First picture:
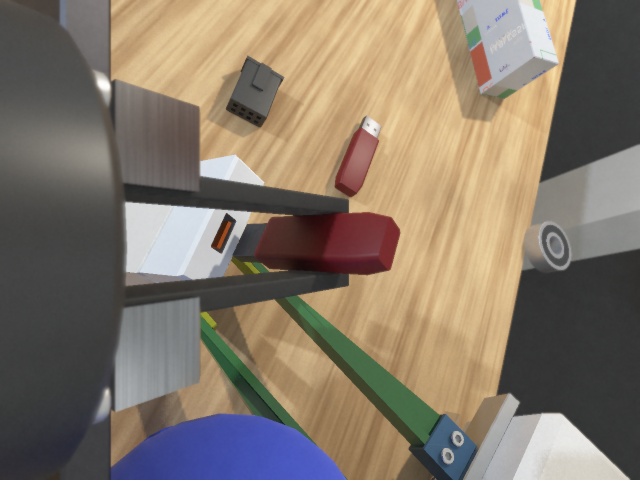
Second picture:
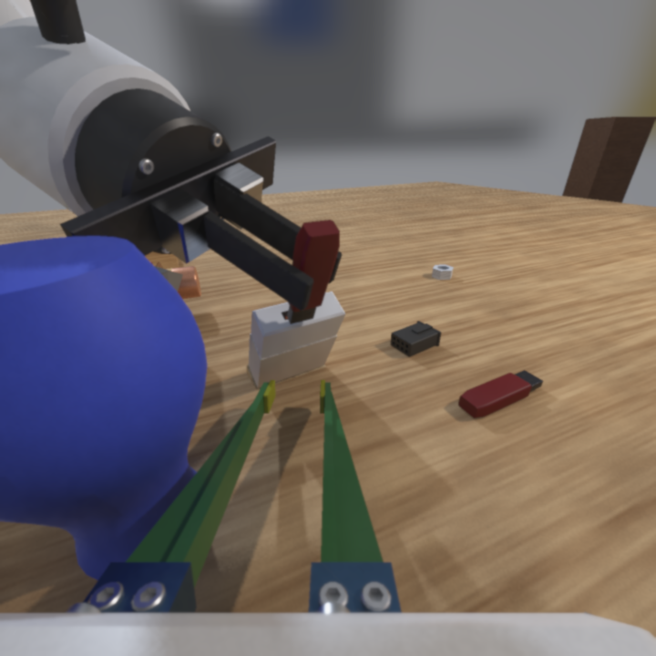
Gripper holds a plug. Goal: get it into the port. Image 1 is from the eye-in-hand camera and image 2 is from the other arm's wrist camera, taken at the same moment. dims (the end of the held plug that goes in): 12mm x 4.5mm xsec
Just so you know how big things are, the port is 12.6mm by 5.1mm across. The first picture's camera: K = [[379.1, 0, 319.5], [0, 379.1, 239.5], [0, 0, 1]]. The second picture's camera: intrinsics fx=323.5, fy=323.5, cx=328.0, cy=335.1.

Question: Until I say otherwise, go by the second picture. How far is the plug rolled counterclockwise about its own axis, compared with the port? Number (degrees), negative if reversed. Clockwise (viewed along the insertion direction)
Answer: -2
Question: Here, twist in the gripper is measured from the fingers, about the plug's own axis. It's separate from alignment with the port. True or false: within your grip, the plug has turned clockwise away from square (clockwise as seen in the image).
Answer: True
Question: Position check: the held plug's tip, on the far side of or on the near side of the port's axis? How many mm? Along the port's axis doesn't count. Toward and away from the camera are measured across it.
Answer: Near side, 4.9 mm
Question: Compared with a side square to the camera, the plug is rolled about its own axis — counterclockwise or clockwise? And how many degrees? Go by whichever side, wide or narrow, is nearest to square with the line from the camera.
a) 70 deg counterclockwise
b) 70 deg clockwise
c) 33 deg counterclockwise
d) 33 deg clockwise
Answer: c
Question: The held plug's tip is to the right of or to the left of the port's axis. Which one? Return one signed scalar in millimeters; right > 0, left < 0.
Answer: +3.2
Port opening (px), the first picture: (224, 233)
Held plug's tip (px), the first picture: (243, 242)
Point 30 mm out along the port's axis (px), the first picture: (296, 232)
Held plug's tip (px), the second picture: (300, 318)
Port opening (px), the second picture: (294, 313)
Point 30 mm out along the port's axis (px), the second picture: (304, 270)
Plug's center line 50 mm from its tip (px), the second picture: (320, 233)
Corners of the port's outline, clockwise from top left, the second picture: (280, 312), (304, 306), (308, 314), (284, 320)
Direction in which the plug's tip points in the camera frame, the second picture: [-0.21, 0.55, 0.81]
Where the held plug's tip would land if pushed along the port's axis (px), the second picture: (299, 322)
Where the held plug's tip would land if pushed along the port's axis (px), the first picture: (236, 242)
